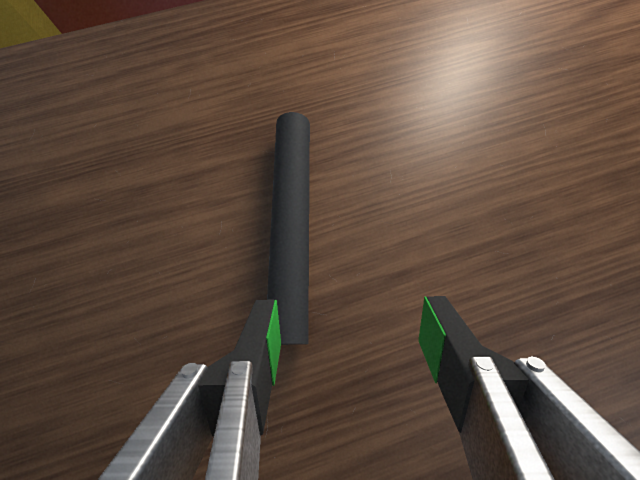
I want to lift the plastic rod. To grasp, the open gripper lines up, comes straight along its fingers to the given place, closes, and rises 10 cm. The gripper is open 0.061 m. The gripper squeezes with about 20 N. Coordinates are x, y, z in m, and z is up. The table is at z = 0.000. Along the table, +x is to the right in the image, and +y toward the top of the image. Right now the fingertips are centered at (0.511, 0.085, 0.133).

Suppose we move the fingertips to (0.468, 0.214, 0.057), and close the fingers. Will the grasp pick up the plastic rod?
No

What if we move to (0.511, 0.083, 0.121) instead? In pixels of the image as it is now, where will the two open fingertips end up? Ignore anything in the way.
(284, 328) and (415, 325)

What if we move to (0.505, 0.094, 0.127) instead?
(270, 303) and (403, 300)

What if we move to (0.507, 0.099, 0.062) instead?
(290, 309) and (382, 307)

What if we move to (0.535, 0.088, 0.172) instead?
(338, 299) and (534, 295)

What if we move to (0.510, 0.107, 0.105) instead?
(288, 284) and (400, 282)

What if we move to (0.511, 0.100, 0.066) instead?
(296, 307) and (389, 305)

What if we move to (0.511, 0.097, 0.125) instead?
(282, 296) and (413, 294)

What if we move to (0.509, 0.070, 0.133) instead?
(272, 358) and (419, 356)
